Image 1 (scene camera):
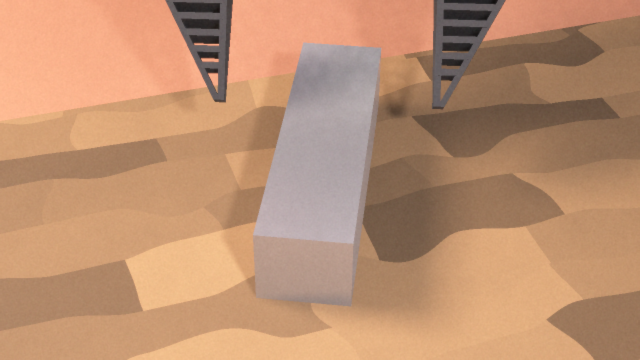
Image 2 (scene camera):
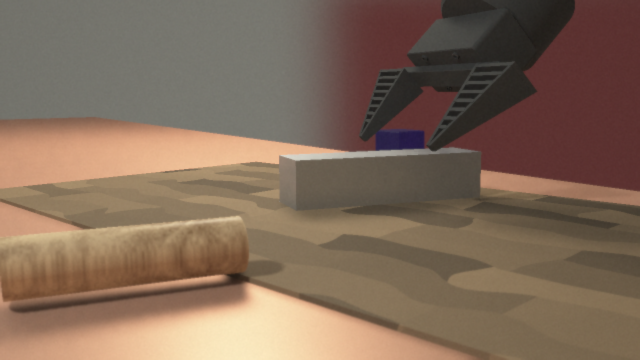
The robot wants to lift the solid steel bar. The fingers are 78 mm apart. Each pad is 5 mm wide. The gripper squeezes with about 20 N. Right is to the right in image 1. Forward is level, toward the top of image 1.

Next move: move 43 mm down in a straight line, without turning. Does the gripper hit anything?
Yes.
